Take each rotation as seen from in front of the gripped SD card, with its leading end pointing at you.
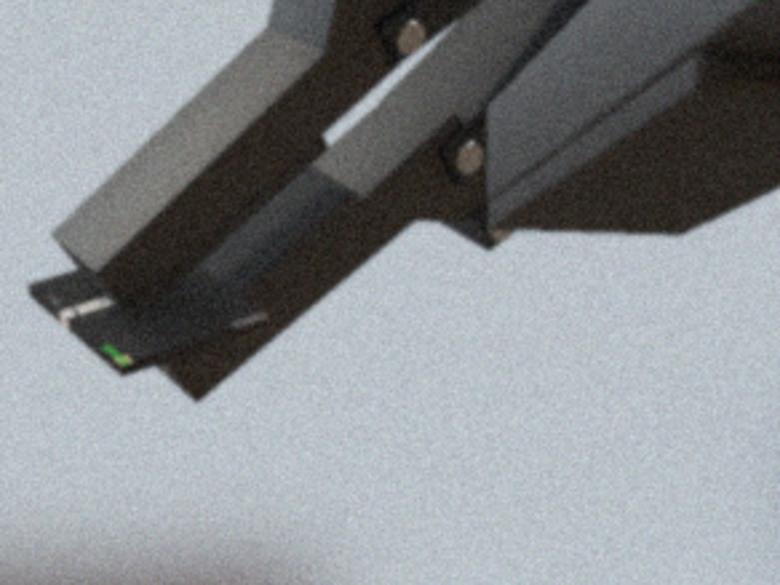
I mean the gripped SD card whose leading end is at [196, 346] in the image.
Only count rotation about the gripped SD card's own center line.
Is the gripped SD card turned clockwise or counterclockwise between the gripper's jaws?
Clockwise
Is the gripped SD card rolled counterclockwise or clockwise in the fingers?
Clockwise
